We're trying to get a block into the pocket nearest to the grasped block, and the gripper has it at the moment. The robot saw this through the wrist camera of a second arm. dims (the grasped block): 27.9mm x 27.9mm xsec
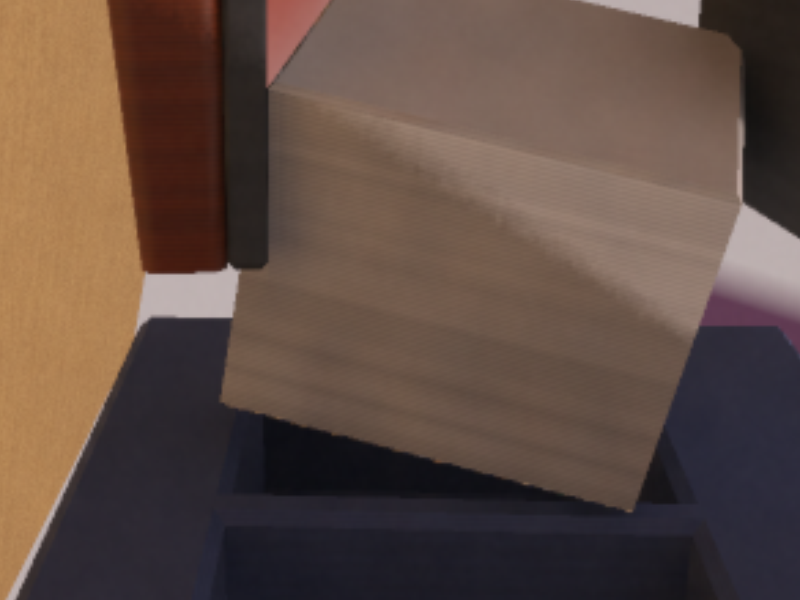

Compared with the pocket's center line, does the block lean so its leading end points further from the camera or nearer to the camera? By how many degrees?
Further, 12 degrees

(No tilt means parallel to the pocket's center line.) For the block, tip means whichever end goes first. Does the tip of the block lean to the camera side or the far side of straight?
It leans to the far side, by 12°.

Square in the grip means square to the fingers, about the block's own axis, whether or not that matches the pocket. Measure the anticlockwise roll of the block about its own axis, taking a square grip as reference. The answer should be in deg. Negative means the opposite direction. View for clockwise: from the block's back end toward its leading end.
-21

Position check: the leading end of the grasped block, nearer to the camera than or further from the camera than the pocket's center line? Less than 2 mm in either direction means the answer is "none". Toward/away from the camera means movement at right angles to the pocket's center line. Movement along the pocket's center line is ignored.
Nearer

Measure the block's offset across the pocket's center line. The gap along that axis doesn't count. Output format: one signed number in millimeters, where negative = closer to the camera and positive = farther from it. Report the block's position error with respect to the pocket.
-3.4

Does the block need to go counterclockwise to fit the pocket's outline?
Yes

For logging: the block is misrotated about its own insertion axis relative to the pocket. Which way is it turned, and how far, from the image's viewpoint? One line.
clockwise 10 degrees

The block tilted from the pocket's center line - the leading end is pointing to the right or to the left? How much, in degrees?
Left, 10 degrees

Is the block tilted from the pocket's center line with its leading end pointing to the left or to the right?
Left

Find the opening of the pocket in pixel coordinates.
[447, 411]

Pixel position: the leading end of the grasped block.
[454, 357]

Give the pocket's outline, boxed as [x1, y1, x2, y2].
[230, 343, 682, 498]

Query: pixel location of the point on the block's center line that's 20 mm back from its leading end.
[519, 100]

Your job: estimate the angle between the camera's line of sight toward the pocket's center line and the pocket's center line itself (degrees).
69 degrees

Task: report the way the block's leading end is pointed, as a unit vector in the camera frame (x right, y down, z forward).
[-0.15, 0.79, 0.59]

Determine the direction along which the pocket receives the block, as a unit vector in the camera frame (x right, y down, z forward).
[0.00, 0.91, 0.41]

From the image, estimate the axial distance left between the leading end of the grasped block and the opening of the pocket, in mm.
5.5 mm

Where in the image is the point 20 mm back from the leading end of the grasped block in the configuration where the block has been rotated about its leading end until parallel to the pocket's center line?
[467, 77]

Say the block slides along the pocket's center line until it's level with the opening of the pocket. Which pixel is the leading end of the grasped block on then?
[451, 428]
